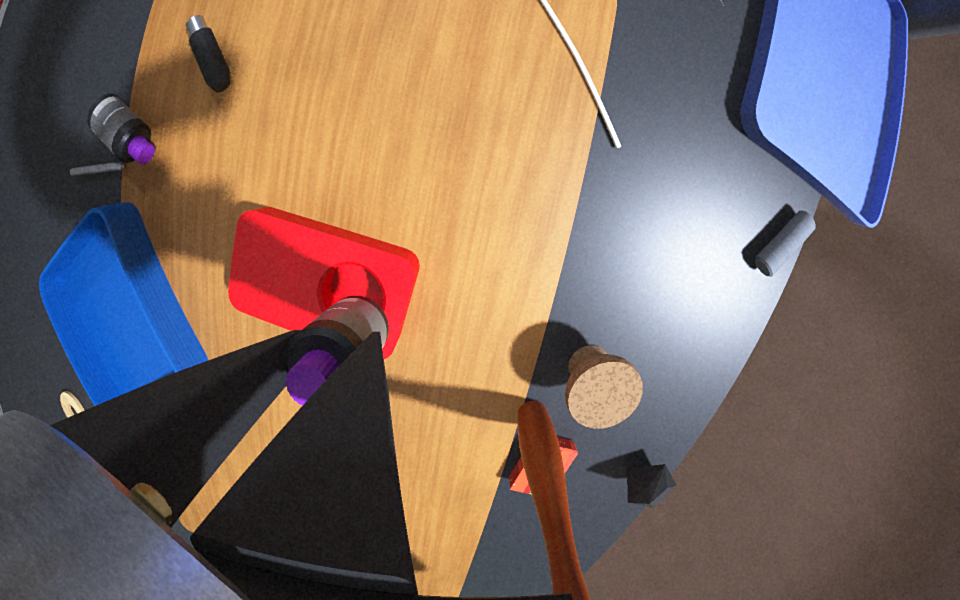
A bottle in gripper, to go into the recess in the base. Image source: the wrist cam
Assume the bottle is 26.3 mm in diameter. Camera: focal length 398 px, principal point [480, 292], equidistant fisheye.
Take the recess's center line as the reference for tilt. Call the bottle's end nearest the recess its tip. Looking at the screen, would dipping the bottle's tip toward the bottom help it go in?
No

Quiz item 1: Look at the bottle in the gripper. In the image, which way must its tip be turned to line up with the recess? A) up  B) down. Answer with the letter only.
A

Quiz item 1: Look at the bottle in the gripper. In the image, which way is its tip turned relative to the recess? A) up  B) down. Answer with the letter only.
B

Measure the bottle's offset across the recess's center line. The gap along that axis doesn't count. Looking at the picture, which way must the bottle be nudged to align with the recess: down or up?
Up

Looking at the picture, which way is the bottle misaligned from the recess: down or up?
Down

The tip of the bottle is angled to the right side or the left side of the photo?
It is angled to the left side.

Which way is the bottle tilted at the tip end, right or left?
Left

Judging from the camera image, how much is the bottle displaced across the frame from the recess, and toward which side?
11 mm toward the right
